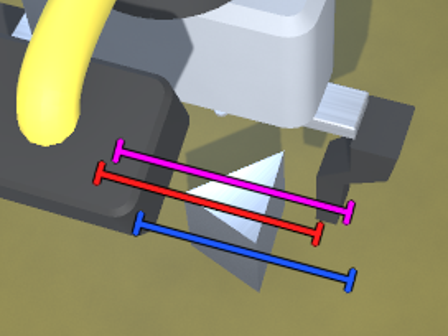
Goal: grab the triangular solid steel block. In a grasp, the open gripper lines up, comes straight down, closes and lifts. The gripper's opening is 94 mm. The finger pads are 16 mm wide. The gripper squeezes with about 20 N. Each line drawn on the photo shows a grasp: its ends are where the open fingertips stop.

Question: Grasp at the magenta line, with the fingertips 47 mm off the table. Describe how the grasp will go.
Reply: The fingers miss it, and close on air.
